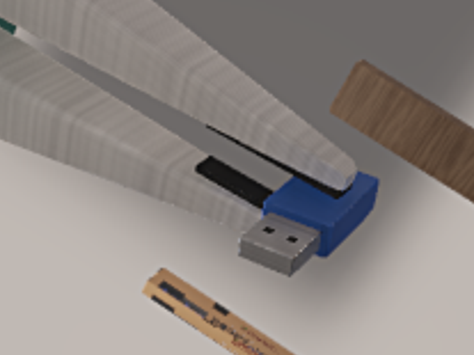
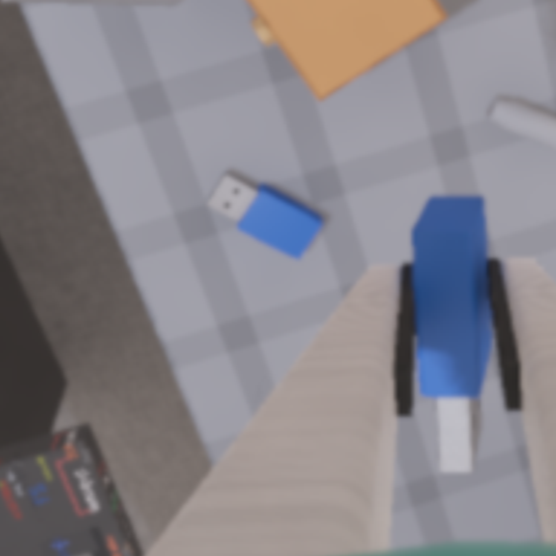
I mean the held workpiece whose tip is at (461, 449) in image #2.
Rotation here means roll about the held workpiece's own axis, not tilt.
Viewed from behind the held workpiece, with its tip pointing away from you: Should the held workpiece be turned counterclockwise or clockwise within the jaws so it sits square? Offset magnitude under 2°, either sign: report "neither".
Counterclockwise
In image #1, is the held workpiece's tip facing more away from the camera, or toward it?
Toward
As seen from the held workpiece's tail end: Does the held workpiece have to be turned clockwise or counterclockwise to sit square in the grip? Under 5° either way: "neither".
Counterclockwise
